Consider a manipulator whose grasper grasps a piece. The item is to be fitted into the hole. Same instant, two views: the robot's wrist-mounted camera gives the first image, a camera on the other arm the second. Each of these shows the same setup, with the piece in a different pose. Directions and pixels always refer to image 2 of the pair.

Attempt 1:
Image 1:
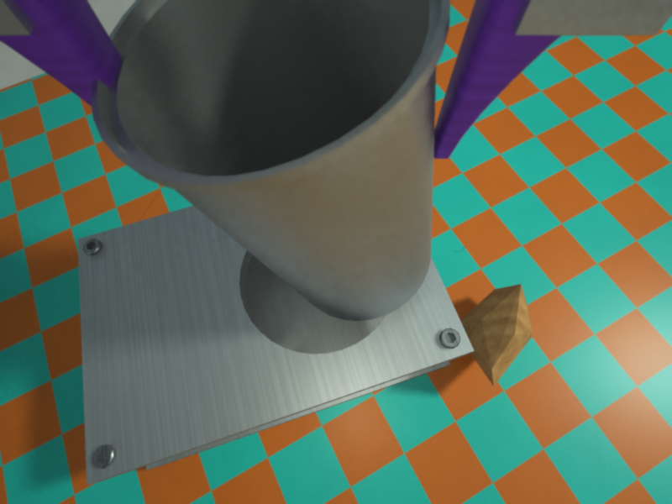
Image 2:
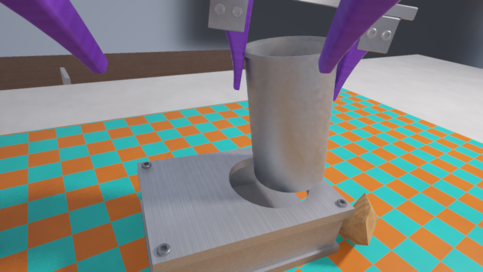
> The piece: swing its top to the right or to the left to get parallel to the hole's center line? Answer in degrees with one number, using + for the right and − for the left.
9.8
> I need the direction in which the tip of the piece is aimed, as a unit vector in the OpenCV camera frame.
[0.07, 0.87, 0.49]

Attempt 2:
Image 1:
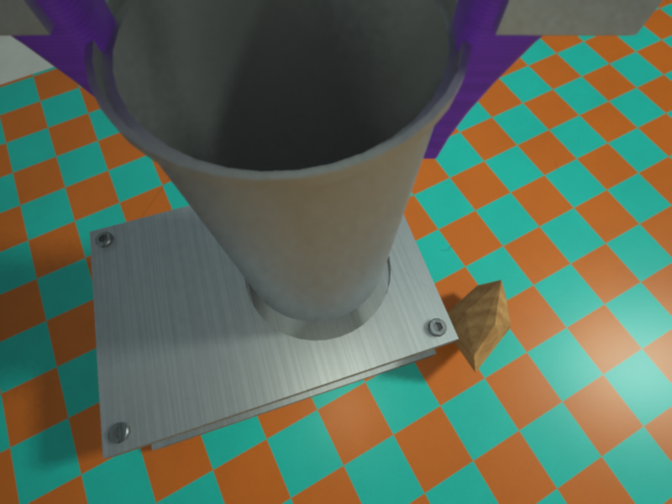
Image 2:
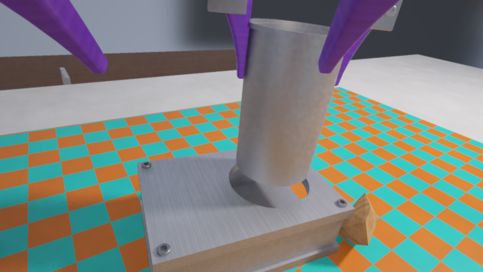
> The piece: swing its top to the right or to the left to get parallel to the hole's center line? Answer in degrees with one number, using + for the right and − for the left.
0.0
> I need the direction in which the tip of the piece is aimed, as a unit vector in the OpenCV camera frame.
[-0.11, 0.87, 0.47]

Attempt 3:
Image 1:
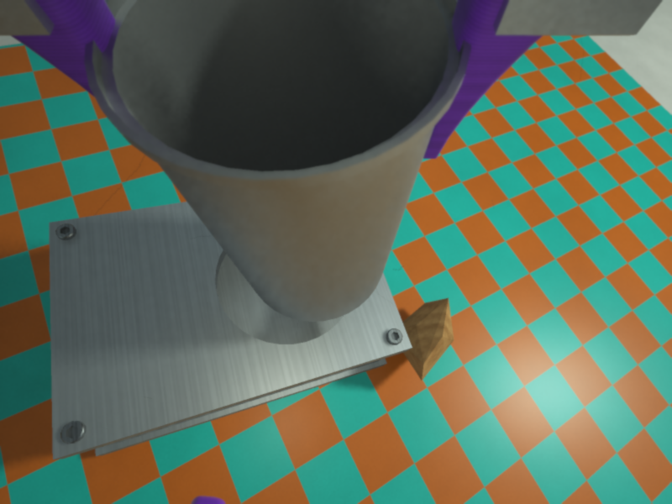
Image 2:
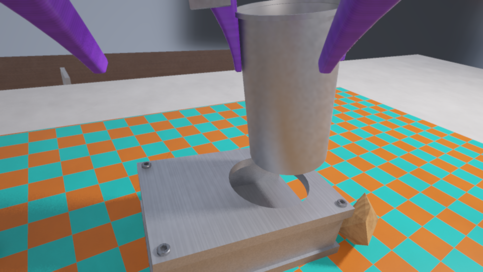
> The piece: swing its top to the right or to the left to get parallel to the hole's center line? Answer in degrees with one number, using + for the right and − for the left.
9.2
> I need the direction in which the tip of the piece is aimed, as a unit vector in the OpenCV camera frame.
[0.08, 0.84, 0.53]
